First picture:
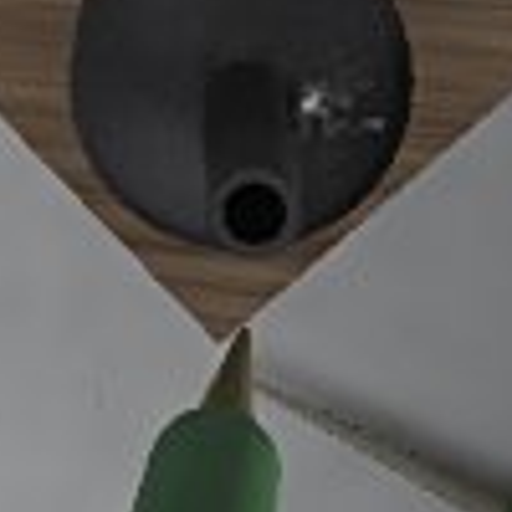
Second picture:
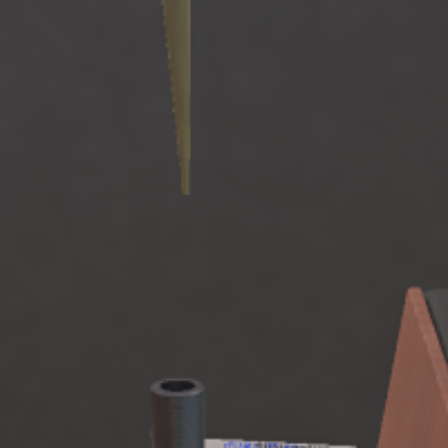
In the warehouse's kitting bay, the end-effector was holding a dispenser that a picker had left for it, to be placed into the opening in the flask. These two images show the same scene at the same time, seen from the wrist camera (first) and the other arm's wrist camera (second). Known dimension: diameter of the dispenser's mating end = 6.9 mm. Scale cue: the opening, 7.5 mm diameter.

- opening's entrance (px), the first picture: (254,213)
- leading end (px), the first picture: (243,334)
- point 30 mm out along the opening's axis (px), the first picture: (262,292)
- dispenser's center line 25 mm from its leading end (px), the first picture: (232,387)
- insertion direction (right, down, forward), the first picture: [0.00, -0.28, 0.96]
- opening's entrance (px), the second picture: (177,385)
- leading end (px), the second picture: (186,194)
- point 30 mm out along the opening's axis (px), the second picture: (175,245)
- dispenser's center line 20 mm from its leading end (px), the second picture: (181,92)
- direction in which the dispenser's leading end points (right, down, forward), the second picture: [0.07, 0.90, 0.42]
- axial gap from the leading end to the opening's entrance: 40.4 mm
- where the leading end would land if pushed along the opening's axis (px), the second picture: (188,386)
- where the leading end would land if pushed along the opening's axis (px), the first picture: (235,223)

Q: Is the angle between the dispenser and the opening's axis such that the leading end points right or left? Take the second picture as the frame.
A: right

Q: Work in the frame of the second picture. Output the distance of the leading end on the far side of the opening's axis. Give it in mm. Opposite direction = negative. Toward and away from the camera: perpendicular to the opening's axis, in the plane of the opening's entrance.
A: -0.7

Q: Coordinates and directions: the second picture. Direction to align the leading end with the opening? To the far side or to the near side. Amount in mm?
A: far side, 0.7 mm

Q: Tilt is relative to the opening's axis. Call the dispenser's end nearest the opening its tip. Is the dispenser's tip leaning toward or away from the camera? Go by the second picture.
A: It's leaning away from the camera.

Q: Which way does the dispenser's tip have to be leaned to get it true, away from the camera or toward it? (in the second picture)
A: Toward
